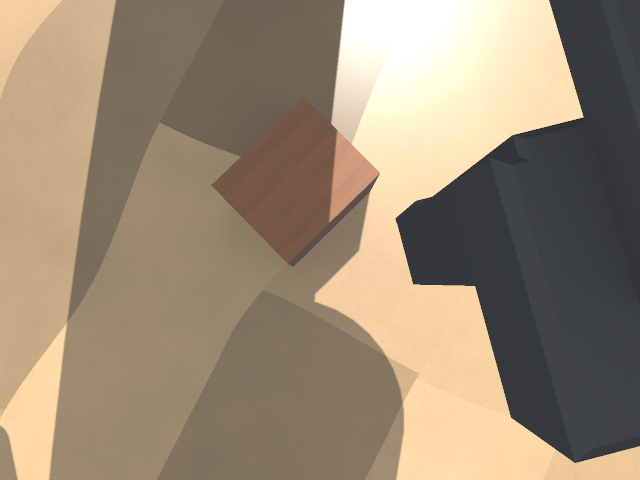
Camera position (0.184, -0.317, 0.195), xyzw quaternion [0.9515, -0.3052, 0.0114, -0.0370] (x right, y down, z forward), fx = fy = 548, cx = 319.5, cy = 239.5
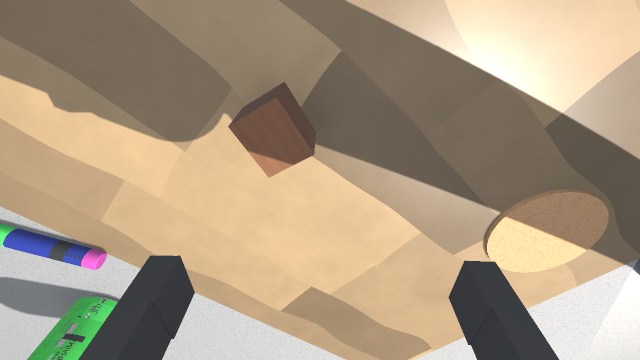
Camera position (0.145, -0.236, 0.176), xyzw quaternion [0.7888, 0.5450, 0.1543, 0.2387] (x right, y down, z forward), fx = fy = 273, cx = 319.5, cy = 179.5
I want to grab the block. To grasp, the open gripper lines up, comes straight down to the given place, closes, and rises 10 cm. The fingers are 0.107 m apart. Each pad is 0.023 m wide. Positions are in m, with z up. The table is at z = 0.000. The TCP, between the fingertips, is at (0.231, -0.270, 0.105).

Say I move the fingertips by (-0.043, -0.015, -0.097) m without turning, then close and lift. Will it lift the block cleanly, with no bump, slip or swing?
Yes

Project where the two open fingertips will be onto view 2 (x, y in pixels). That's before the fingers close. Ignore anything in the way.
(192, 109) and (362, 111)
